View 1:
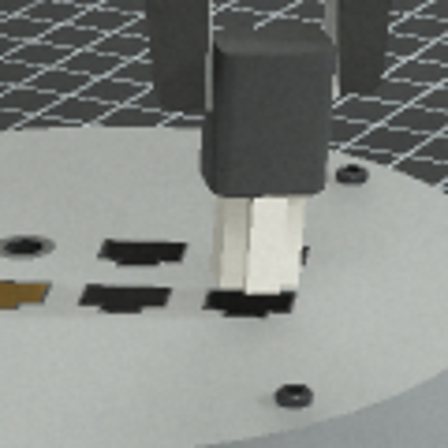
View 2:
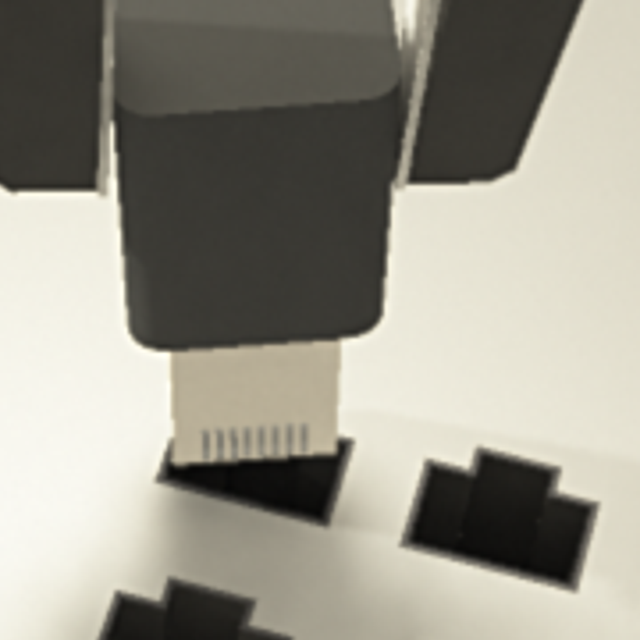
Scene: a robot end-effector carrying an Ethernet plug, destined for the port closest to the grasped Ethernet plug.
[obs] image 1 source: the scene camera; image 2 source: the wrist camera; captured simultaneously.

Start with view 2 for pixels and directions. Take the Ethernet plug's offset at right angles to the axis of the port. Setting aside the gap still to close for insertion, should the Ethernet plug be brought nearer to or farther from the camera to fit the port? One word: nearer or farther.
nearer

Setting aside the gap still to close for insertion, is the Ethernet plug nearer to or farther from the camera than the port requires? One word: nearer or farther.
farther

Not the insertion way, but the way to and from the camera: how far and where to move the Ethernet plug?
0.6 mm closer to the camera

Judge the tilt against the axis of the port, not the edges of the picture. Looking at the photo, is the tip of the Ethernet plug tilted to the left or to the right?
To the right.

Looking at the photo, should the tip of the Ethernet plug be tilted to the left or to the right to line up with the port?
To the left.

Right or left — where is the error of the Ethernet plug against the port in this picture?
Left

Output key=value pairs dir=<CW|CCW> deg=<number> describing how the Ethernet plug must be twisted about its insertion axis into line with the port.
dir=CW deg=20
